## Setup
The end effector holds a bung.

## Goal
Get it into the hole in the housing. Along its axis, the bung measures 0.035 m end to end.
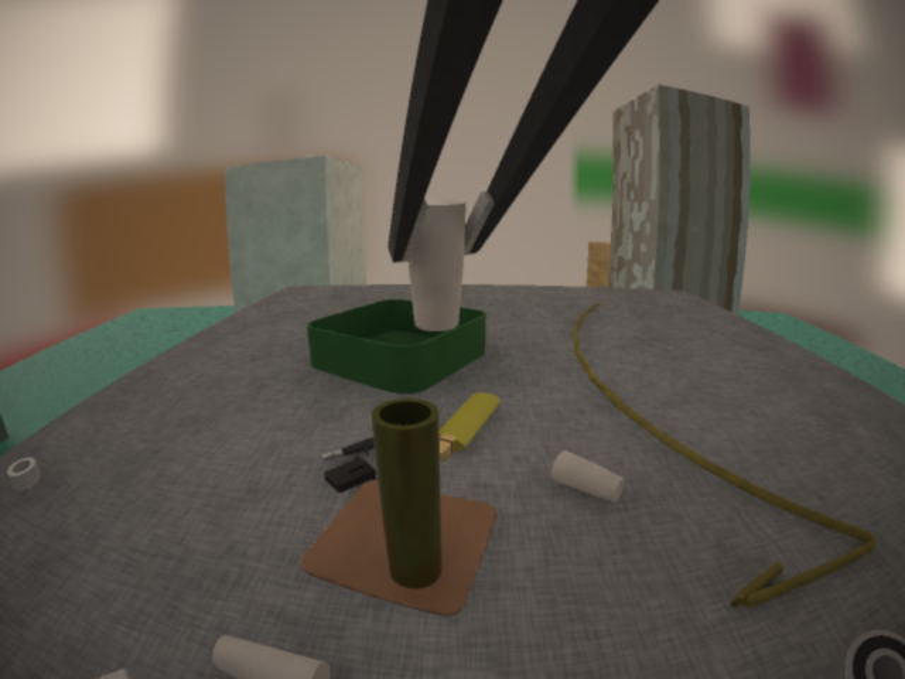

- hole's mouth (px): (405, 412)
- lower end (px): (436, 322)
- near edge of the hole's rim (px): (404, 425)
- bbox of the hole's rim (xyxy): [379, 401, 431, 425]
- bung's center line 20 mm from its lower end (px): (435, 255)
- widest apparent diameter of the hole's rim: 52 px
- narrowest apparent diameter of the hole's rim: 24 px
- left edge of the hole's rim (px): (379, 413)
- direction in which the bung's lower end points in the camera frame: [0.00, 0.91, 0.41]
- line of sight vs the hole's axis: 63°
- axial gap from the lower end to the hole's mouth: 26.9 mm
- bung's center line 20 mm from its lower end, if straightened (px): (436, 253)
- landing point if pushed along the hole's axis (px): (437, 406)
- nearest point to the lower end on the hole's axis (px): (401, 327)

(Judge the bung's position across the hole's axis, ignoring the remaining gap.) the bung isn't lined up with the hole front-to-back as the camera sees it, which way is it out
back, away from the camera

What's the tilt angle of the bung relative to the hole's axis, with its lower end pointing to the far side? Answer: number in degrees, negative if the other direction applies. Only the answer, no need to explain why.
+7
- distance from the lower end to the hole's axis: 10.8 mm
